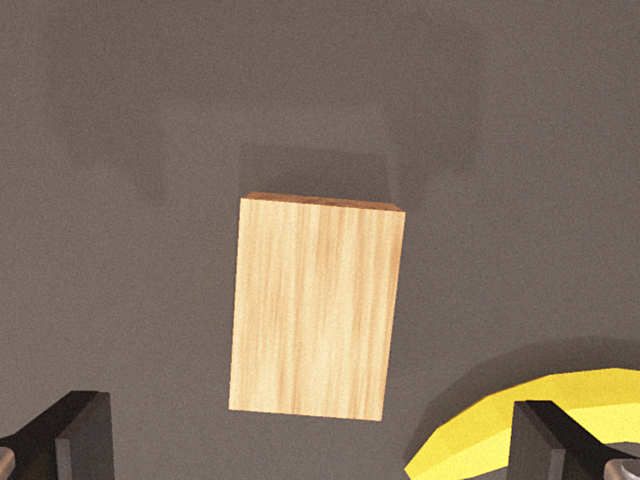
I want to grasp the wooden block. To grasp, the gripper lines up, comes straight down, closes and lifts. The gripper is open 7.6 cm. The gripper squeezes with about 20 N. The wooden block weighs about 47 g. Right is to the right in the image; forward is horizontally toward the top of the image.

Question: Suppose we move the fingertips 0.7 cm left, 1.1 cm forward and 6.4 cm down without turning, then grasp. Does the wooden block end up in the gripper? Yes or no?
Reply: Yes

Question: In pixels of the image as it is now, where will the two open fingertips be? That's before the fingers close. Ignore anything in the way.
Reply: [172, 295] and [410, 300]

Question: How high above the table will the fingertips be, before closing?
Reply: 1.5 cm
